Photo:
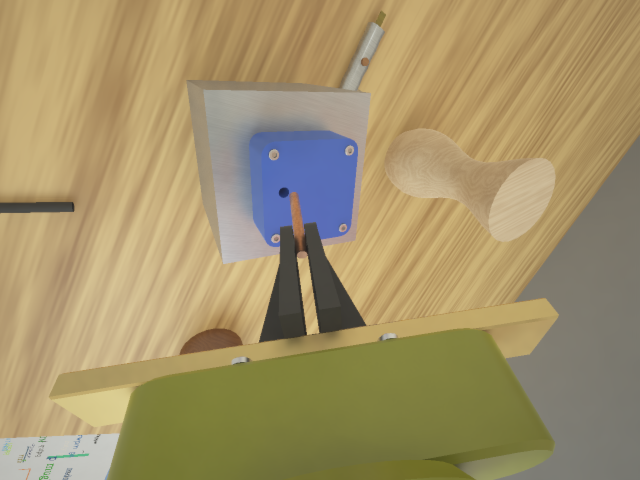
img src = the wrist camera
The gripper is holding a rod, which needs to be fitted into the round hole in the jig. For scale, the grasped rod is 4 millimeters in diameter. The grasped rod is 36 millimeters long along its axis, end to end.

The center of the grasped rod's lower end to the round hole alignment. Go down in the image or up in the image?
Down

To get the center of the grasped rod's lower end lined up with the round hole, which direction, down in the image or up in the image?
Down

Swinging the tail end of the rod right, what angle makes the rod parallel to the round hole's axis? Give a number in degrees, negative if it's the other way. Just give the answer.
15

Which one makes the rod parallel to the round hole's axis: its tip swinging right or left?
Left

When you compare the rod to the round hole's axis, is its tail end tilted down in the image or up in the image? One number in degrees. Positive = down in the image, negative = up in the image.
14

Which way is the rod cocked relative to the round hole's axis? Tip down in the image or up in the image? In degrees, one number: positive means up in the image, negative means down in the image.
14
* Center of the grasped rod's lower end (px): (293, 195)
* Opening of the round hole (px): (283, 192)
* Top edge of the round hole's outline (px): (283, 187)
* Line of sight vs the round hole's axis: 26°
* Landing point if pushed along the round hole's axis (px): (281, 183)
